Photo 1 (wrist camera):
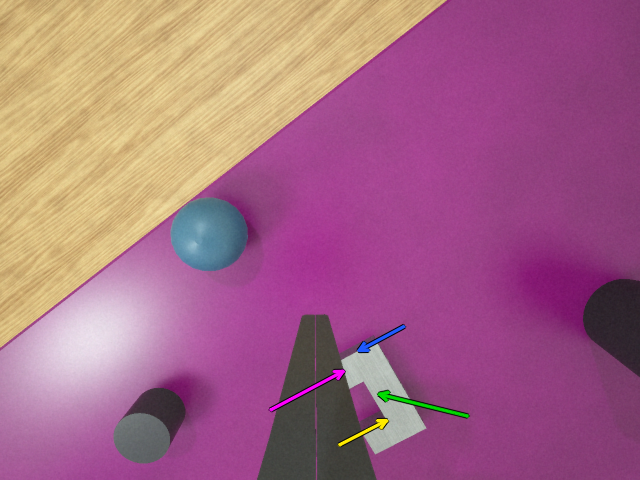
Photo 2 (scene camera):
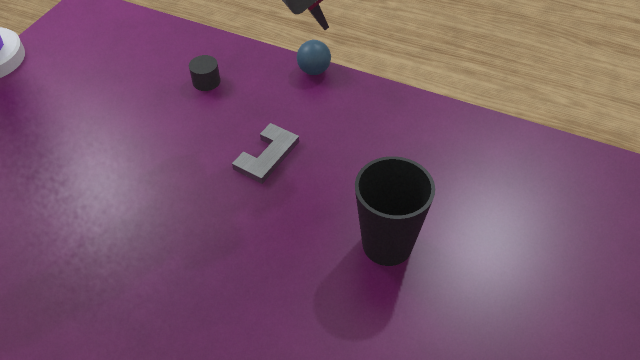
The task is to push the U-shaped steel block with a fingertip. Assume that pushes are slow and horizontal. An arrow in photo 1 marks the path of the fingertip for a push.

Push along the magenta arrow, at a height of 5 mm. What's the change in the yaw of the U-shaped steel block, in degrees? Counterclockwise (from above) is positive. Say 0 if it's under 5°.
-15
